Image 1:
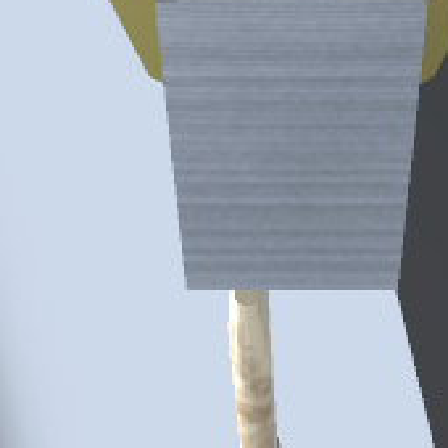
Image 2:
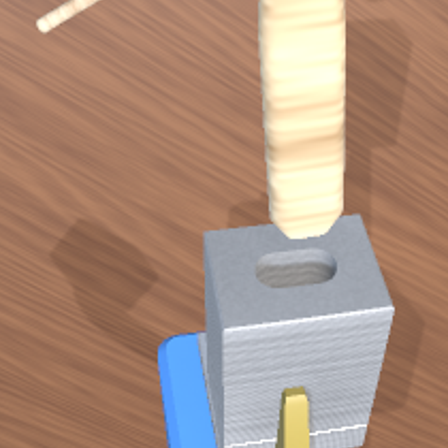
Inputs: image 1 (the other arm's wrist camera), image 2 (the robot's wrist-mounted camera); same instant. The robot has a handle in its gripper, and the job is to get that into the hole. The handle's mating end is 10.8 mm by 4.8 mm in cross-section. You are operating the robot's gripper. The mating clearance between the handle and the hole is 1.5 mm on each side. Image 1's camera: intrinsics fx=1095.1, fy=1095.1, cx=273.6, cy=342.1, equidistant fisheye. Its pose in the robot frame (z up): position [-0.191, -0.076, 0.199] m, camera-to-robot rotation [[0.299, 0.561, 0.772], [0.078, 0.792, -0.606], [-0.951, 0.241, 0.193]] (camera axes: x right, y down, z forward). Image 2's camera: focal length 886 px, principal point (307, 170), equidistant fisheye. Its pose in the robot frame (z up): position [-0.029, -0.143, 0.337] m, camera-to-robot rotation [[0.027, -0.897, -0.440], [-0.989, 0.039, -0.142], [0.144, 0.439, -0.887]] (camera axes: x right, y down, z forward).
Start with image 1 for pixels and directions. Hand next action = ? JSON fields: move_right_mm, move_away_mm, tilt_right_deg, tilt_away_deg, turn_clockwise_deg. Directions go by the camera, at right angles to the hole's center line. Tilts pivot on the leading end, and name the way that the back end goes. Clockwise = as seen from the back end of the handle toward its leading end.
{"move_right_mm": 5.4, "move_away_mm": 0.2, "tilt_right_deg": -1, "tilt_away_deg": 5, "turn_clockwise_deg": 0}
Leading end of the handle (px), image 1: (246, 286)
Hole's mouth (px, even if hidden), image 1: (291, 196)
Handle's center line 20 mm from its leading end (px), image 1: (255, 391)
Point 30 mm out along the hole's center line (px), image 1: (292, 358)
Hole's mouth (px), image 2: (296, 268)
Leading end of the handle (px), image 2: (306, 230)
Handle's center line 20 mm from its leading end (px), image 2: (304, 124)
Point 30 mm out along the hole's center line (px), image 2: (308, 127)
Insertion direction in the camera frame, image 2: [-0.07, 0.73, 0.68]
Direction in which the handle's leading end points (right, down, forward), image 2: [0.02, 0.74, 0.67]
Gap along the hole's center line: 14.8 mm
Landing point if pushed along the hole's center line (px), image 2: (300, 293)
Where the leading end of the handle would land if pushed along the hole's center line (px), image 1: (242, 199)
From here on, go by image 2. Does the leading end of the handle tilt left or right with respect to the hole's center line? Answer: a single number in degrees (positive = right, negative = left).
5
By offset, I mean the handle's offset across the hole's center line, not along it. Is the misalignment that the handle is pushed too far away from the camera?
No
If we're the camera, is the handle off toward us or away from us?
toward us
